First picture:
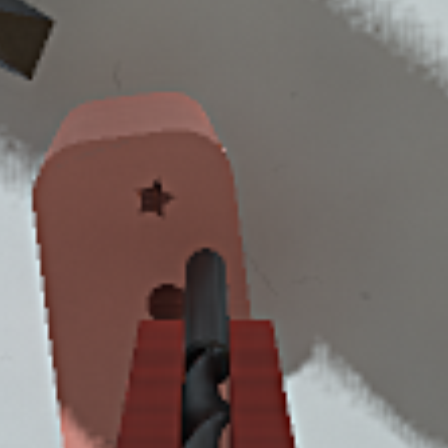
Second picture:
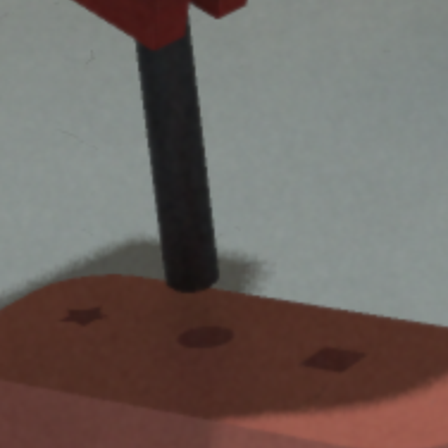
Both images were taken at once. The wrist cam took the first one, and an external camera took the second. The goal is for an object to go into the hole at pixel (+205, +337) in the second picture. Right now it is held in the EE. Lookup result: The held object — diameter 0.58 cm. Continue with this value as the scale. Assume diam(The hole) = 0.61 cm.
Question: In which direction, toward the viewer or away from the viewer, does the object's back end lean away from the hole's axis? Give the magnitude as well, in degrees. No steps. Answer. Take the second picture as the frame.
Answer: Toward, 4.4°
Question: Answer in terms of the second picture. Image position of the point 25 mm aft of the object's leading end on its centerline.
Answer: (166, 65)
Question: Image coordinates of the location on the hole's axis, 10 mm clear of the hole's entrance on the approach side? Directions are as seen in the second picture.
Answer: (197, 247)
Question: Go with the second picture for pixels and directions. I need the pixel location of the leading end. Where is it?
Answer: (193, 283)
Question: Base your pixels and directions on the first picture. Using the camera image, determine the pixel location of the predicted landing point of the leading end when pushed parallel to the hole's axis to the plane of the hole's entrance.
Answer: (204, 260)
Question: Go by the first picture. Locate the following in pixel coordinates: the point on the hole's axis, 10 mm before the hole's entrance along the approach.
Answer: (169, 329)
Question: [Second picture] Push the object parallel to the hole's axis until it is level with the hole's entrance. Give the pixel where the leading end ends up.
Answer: (195, 309)
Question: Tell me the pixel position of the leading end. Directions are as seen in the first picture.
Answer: (205, 267)
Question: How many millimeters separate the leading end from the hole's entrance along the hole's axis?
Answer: 2.9 mm
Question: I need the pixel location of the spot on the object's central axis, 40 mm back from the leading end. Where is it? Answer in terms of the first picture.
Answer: (205, 399)
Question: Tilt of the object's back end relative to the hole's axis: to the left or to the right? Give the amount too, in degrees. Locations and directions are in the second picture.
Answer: Left, 1.5°
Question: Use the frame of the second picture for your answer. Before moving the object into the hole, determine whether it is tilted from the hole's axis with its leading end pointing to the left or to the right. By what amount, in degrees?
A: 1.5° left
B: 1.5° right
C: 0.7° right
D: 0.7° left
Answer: B
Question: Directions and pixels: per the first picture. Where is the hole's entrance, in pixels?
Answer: (167, 304)
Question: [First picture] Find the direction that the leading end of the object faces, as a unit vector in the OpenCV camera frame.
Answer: [0.00, -0.04, 1.00]
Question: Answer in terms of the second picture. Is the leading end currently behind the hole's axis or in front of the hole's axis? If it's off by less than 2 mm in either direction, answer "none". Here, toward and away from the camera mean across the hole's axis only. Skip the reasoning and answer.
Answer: Behind
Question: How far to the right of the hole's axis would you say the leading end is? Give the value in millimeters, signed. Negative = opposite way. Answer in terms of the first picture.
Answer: 6.4
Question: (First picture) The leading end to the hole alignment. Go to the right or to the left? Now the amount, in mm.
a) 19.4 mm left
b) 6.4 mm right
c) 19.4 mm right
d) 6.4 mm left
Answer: d
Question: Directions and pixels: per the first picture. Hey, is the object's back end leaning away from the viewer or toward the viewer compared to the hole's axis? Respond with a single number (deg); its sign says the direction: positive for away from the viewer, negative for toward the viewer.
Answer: 1.2
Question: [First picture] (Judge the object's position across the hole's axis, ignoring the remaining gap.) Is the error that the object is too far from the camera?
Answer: No
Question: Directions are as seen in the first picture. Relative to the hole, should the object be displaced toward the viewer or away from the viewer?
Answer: Away from the viewer
